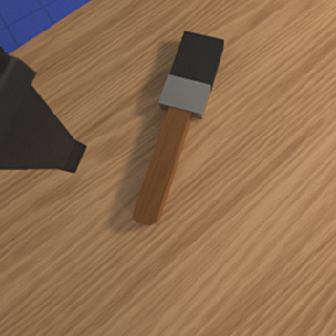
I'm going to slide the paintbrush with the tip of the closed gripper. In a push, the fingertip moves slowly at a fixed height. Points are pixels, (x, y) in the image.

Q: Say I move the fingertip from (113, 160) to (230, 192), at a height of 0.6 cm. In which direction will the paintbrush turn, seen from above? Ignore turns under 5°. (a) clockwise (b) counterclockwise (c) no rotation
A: b
